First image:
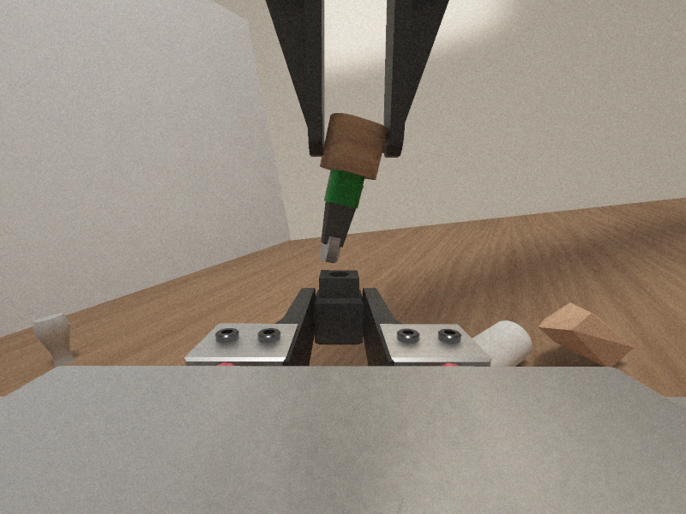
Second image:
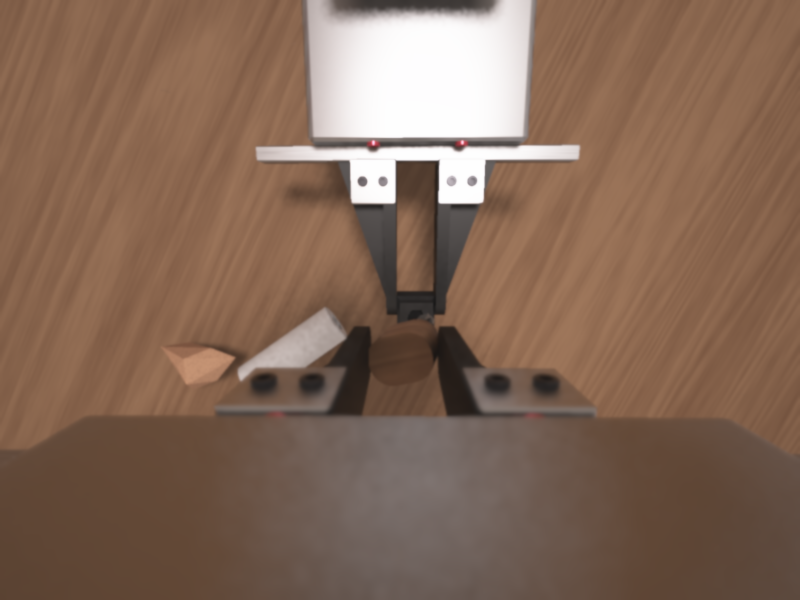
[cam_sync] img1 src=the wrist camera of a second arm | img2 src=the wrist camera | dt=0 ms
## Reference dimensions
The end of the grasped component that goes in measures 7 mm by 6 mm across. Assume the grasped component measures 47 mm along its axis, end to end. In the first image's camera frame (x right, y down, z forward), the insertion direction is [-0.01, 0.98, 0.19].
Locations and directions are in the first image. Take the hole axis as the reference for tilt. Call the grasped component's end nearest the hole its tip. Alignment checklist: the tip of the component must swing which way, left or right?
right
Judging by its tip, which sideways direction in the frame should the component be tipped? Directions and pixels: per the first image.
Right
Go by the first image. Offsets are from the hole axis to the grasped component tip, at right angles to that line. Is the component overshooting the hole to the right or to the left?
left
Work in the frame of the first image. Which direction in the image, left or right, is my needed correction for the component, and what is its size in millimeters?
Right, 4.0 mm
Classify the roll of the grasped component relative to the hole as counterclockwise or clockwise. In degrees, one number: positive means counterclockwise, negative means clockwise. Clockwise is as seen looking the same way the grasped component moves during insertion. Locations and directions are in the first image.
17
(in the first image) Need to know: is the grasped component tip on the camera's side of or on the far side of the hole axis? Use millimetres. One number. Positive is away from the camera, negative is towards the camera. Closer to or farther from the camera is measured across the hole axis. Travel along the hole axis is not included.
0.4
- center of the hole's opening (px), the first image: (339, 274)
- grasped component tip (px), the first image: (328, 260)
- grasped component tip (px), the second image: (426, 321)
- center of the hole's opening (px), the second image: (416, 317)
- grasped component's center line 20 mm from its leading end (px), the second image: (417, 334)
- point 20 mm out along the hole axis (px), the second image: (417, 330)
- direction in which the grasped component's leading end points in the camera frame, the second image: [0.23, -0.18, 0.96]
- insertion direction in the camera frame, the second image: [0.01, -0.18, 0.98]
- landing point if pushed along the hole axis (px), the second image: (425, 318)
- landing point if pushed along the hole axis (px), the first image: (328, 273)
